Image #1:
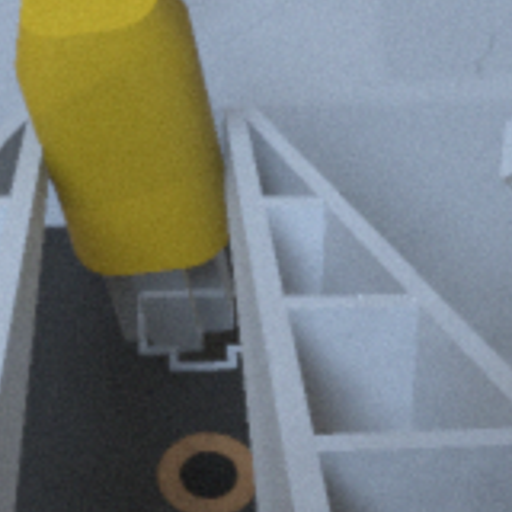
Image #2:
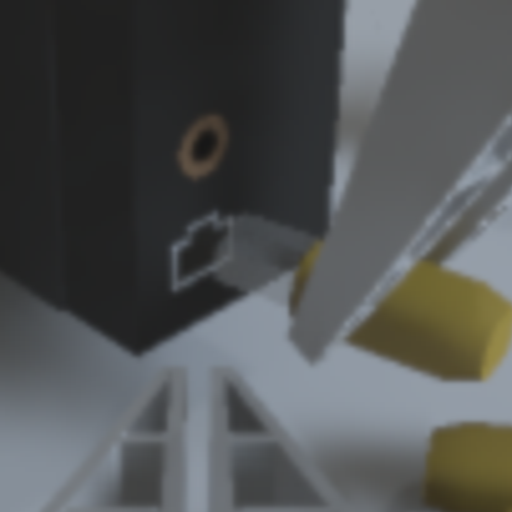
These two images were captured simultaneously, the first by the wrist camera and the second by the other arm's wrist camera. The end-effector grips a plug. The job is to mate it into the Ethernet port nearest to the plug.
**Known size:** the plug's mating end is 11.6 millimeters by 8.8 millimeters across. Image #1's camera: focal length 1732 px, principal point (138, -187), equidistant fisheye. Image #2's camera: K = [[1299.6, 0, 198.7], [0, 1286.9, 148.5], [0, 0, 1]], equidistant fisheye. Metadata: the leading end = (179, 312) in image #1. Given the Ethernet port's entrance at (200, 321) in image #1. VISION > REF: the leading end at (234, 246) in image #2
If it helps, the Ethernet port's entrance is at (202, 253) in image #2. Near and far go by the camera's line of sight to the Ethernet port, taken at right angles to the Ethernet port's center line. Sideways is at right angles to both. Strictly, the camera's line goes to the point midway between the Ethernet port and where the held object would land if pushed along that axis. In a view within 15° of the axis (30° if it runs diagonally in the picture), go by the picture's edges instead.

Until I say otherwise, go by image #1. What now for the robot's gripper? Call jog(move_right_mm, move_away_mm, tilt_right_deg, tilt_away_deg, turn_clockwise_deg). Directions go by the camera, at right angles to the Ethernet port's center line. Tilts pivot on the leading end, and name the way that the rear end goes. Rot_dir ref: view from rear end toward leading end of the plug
jog(2.3, 2.7, 11, 1, -1)
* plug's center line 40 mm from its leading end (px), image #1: (104, 50)
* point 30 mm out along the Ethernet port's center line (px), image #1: (208, 135)
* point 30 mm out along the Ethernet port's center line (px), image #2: (341, 330)
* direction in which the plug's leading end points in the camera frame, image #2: [-0.82, -0.28, 0.49]
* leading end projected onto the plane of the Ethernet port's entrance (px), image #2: (213, 235)
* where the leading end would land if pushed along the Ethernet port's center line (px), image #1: (178, 340)

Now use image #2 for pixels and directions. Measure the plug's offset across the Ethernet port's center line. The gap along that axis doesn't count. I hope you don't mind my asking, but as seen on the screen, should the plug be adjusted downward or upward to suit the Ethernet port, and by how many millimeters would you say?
Downward, 3.6 mm

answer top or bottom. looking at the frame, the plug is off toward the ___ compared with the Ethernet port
top

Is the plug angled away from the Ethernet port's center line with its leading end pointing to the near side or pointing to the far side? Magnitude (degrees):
near side, 8°

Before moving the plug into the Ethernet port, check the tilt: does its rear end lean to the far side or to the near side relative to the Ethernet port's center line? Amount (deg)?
far side, 8°
